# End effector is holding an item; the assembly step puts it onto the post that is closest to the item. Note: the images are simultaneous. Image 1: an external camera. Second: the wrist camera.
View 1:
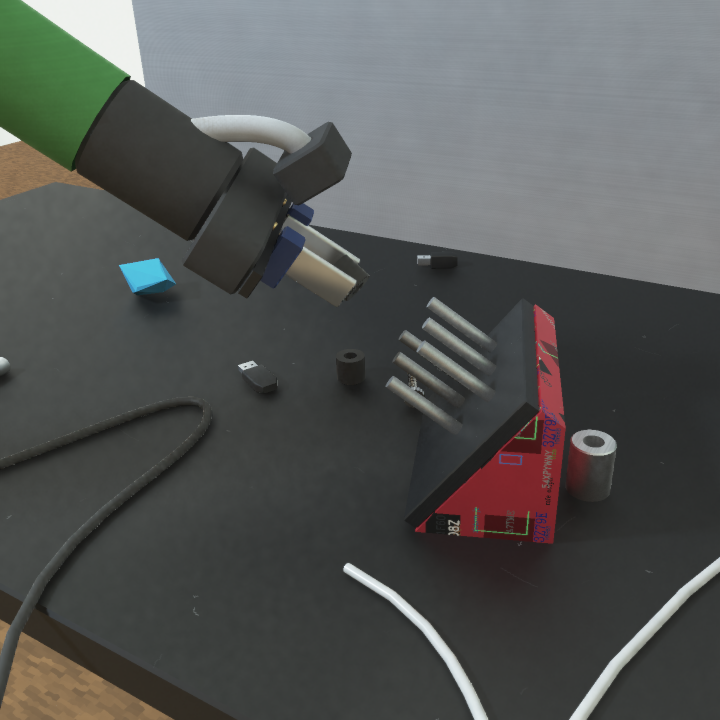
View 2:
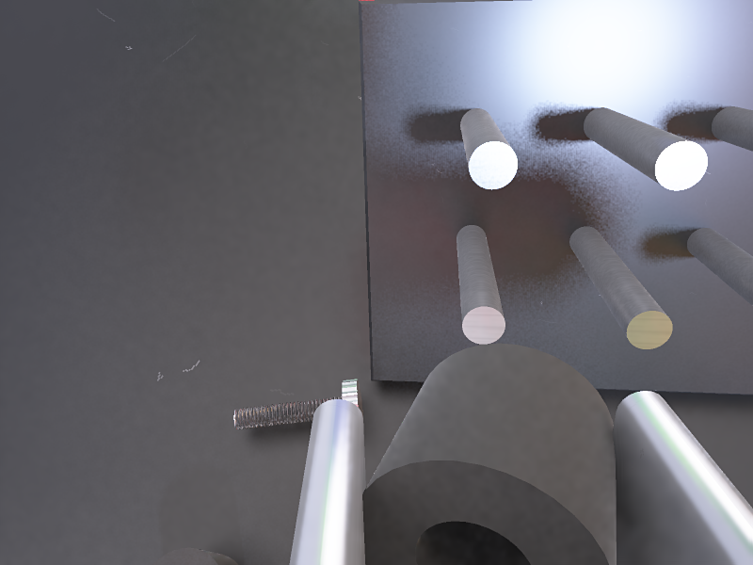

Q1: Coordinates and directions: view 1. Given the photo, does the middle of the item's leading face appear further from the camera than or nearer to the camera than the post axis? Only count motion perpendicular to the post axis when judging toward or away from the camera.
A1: nearer
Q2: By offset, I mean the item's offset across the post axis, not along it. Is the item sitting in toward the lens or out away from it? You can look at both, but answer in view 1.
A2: in
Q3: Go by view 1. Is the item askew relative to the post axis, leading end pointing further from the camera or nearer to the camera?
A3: nearer
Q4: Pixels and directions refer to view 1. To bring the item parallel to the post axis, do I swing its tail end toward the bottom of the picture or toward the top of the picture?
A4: down
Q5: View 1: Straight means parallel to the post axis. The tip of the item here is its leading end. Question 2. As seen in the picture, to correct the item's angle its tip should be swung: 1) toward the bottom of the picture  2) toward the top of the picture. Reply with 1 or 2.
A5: 2
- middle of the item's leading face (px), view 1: (357, 288)
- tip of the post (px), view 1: (402, 334)
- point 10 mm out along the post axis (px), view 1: (388, 325)
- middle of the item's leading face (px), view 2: (510, 428)
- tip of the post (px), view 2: (483, 325)
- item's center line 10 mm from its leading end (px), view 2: (493, 495)
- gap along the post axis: 37.9 mm
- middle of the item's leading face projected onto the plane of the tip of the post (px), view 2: (485, 284)
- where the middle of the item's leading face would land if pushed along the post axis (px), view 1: (409, 325)
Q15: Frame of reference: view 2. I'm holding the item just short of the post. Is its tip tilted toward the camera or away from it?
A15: Away from the camera.
